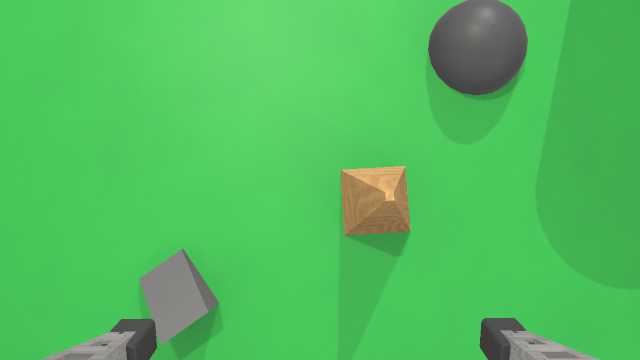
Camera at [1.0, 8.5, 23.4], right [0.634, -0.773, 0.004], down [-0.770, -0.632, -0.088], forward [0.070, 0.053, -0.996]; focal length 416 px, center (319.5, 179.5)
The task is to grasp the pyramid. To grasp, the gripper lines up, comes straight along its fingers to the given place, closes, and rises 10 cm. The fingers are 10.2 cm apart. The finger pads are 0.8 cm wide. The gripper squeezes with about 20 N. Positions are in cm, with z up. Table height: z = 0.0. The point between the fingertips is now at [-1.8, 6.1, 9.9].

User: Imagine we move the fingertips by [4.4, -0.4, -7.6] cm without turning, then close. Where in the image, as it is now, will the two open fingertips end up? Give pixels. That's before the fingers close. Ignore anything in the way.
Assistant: [278, 227] and [480, 227]

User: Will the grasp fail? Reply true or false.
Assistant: true
